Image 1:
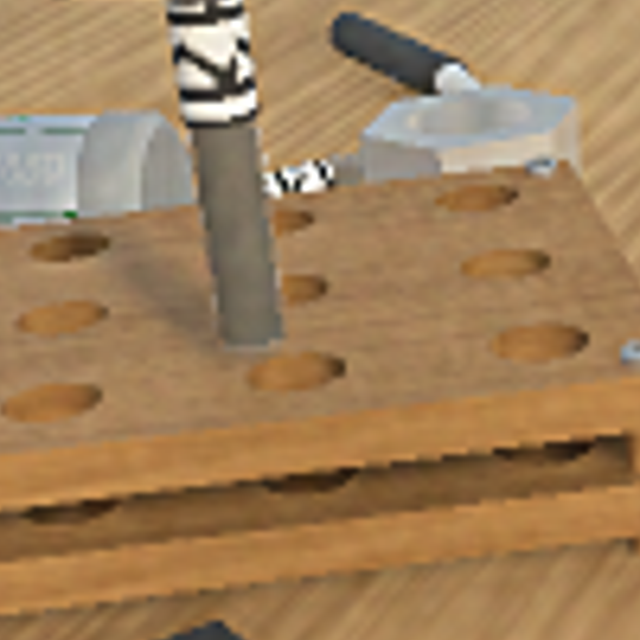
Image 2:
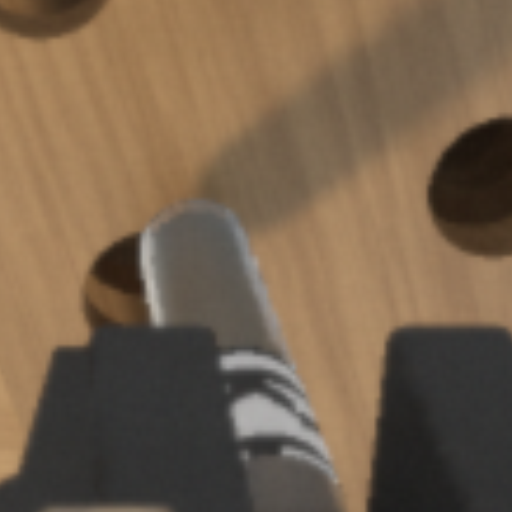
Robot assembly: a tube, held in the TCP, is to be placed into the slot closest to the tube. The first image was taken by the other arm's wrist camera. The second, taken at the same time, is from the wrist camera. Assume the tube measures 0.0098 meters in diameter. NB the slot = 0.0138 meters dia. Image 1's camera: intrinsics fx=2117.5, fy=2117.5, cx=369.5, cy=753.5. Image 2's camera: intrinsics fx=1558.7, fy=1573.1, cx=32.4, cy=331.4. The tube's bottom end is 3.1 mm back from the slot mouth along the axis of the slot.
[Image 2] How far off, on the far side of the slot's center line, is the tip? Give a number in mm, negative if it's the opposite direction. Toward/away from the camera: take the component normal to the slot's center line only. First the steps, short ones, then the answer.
Image 2: tip at [192, 246], slot at [154, 297]
Image 1: tip at [253, 342], slot at [295, 372]
Let g be the gap along the axis, d the offset away from image 2's camera, and s the offset to the right in image 2
s ≈ 4.5 mm
In image 2 it looks -3.9 mm out along the axis: 0.43 g + 0.9 d - 0.03 s = -3.9
In image 1 it looks 4.7 mm out along the axis: 0.93 g - 0.03 d + 0.36 s = 4.7
Solving: g = 3.1 mm, d = -5.7 mm
Answer: -5.7
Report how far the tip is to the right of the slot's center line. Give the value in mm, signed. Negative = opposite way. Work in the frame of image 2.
4.5
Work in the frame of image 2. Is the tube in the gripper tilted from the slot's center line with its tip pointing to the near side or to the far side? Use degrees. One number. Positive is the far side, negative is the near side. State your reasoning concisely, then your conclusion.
Tip at [192, 246]
30 mm back along its center line: [236, 402]
If it were straight, that would be at [233, 408]
The difference has a component of 4.9 px to the near side
At about 11.83 px/mm, that's 4.9 / 11.83 = 0.4 mm
Its rear end leans asin(0.4 / 30) = 1° that way, so its tip points to the far side
Answer: 1
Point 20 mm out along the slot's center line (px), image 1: [278, 229]
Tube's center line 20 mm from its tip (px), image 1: [233, 199]
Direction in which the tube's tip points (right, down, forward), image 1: [0.11, 0.85, 0.51]
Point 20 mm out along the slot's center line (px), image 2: [172, 400]
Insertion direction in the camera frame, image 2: [-0.01, -0.44, 0.90]
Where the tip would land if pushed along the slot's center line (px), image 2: [189, 233]
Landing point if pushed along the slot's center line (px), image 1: [256, 363]
